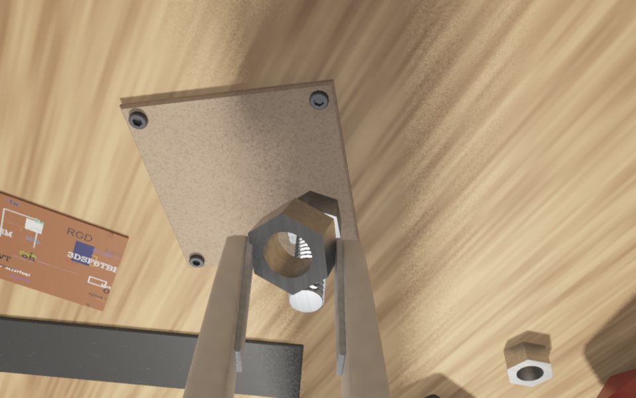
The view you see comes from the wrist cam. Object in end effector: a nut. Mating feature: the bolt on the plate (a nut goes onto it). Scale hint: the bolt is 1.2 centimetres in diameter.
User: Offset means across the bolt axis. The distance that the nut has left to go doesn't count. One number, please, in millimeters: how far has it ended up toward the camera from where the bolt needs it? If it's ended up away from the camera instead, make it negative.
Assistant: +44 mm
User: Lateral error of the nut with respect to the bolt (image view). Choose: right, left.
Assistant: Left
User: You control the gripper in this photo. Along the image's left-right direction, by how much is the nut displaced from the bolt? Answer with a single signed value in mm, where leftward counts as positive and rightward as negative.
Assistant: +4 mm
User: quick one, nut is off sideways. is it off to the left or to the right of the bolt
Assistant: to the left
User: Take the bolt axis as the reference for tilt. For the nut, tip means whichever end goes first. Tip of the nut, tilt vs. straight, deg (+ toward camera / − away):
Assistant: -16°
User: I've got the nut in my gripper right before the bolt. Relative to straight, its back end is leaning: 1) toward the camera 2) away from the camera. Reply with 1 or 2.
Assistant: 1
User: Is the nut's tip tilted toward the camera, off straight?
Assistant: No.
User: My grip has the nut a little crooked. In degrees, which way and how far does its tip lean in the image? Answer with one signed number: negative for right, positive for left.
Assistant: -15°
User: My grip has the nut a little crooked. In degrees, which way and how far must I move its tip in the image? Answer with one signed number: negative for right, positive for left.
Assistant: 15°
